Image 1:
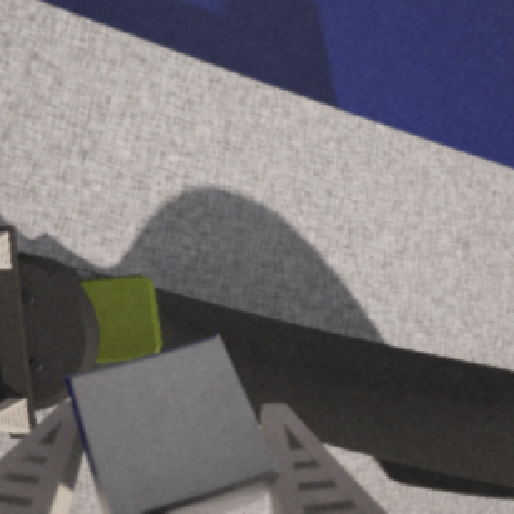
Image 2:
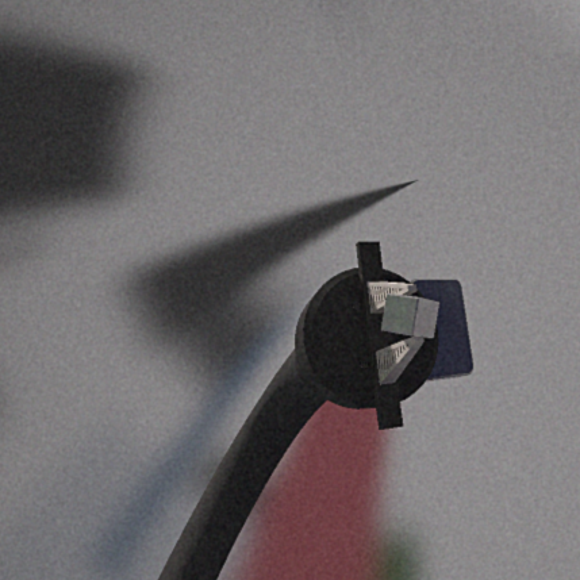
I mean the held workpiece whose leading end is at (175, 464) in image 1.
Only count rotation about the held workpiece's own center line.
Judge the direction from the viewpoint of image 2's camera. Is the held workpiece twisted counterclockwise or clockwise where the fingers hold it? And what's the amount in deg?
19.4° clockwise
